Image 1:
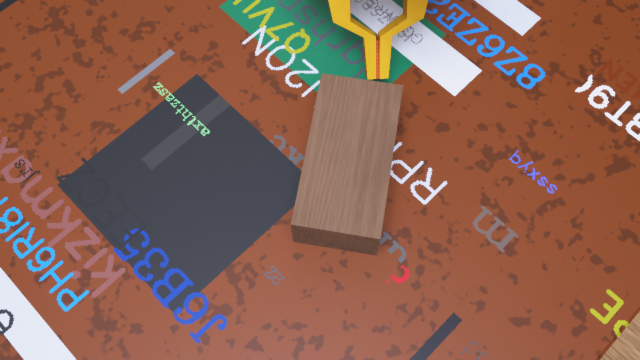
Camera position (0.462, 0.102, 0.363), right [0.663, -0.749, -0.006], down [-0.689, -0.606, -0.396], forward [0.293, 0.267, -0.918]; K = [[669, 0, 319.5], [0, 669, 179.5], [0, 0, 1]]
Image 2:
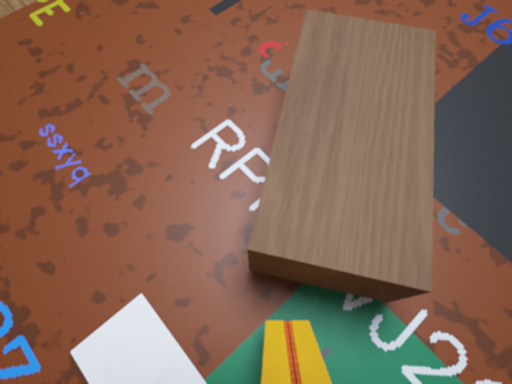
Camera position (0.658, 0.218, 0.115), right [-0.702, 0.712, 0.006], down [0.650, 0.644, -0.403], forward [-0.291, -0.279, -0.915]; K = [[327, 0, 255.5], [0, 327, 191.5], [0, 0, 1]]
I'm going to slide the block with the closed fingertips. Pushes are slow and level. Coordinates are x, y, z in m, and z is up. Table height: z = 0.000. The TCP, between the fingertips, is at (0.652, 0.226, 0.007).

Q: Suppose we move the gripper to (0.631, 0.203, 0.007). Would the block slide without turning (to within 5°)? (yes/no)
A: no

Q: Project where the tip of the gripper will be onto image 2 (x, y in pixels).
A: (277, 238)

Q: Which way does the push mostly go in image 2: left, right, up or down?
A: up
